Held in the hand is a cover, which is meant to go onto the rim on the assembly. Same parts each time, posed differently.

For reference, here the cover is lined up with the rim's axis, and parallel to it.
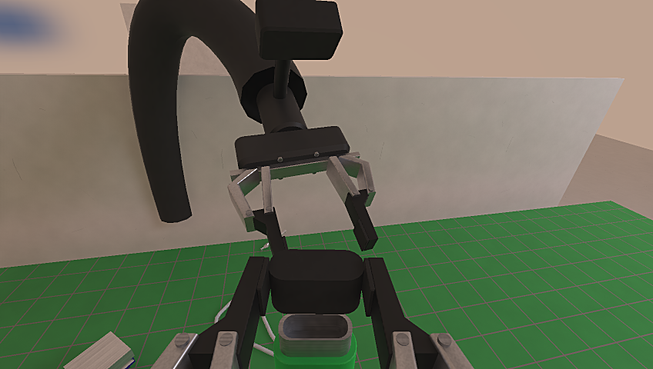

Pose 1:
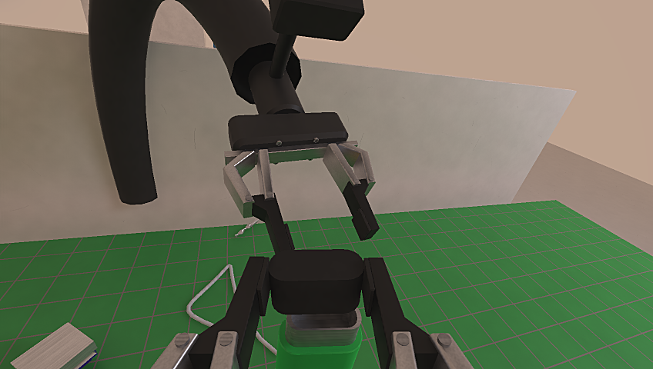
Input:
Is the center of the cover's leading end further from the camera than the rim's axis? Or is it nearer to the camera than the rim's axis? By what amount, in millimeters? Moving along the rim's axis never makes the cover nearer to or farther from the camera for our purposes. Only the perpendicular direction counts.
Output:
nearer, 1.5 mm
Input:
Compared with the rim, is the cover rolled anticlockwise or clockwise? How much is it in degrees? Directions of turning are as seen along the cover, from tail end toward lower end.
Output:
clockwise, 3.1°
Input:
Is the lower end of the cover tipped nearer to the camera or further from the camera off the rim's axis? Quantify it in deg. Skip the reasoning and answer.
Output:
nearer, 1.1°

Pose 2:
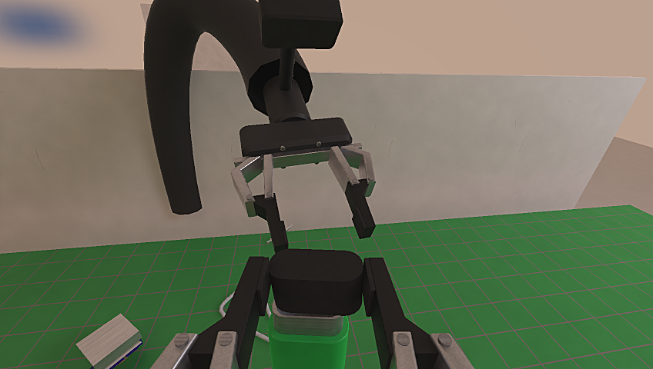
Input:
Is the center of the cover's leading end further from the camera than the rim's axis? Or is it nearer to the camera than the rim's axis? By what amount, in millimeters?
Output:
nearer, 8.9 mm
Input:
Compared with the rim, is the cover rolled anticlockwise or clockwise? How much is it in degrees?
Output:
clockwise, 4.2°
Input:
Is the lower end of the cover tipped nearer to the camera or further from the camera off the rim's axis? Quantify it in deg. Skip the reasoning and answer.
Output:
nearer, 0.4°

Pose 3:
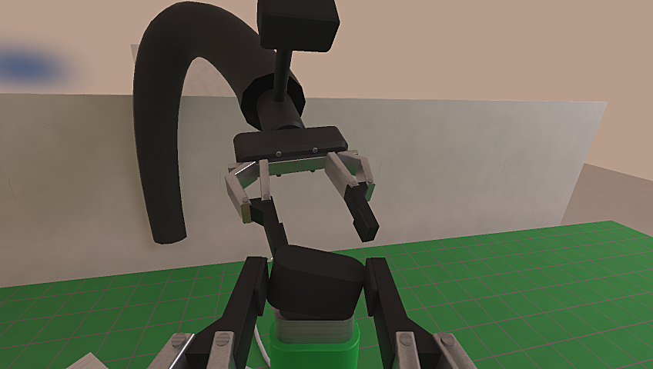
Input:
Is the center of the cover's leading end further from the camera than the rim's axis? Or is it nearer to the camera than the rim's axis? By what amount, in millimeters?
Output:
nearer, 0.6 mm
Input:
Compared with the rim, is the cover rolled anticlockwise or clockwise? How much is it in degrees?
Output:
clockwise, 0.4°
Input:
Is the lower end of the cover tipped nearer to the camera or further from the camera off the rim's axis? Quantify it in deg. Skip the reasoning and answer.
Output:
nearer, 2.1°

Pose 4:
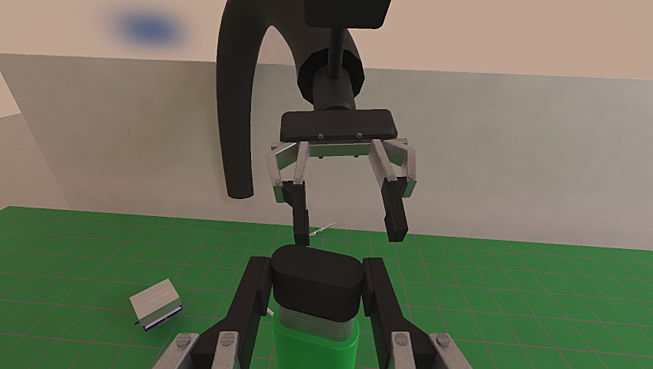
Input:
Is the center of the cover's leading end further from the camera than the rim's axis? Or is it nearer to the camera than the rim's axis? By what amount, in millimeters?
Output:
nearer, 0.4 mm
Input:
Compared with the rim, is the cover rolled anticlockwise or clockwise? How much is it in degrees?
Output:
0.0°
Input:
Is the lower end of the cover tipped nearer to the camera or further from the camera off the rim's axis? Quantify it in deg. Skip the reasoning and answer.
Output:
further, 0.1°

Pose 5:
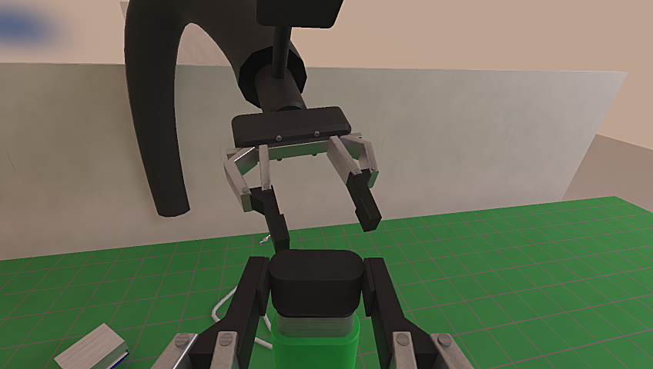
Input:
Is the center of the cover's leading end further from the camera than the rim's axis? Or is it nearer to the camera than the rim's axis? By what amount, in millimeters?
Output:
further, 0.8 mm
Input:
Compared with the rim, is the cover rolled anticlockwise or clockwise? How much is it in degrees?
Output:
0.0°
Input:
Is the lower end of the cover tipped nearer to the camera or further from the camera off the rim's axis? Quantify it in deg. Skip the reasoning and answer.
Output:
further, 0.3°

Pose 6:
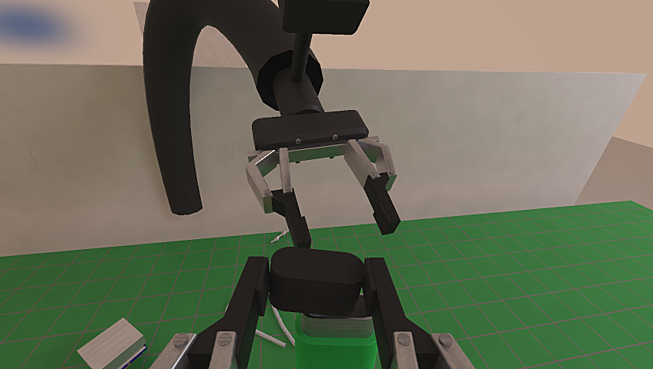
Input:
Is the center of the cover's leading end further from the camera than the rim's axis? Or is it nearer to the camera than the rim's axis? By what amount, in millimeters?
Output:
nearer, 1.8 mm
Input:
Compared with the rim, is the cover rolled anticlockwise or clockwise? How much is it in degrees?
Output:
anticlockwise, 0.5°
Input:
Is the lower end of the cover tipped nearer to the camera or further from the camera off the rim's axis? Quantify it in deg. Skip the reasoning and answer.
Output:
further, 0.5°

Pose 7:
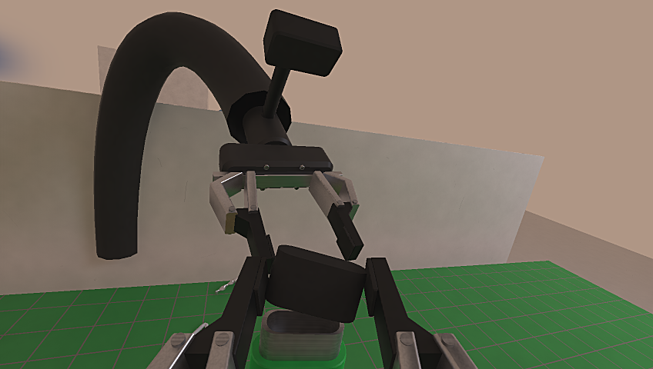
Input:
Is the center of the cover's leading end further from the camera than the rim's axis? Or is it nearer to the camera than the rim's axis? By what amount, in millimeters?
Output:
nearer, 1.7 mm
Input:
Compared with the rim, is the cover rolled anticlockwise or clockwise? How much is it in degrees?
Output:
clockwise, 5.7°
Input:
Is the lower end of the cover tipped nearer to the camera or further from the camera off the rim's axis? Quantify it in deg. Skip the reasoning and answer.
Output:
nearer, 17.1°
